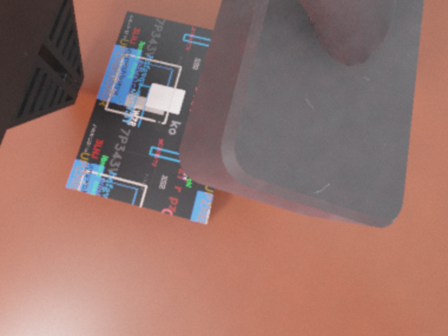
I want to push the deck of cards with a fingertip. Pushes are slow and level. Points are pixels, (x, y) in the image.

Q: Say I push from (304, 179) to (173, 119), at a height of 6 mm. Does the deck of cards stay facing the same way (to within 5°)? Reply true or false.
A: true

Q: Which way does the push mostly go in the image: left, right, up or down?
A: left
